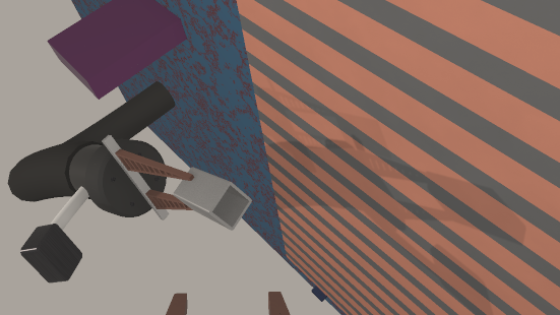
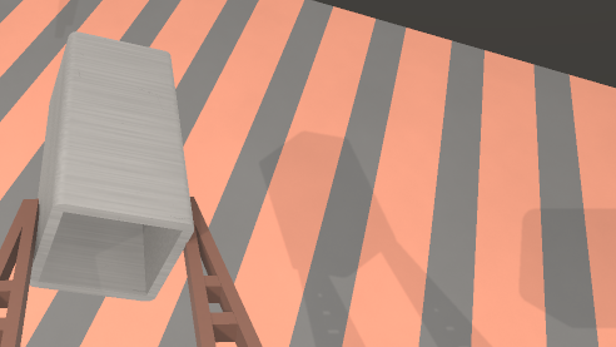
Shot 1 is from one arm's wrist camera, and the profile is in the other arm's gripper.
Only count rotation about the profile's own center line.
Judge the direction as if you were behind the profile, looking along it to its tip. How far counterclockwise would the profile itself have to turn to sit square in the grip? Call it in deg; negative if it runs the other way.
16

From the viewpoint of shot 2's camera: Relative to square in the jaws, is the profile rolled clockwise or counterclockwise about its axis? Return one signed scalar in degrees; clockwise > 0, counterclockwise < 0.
16
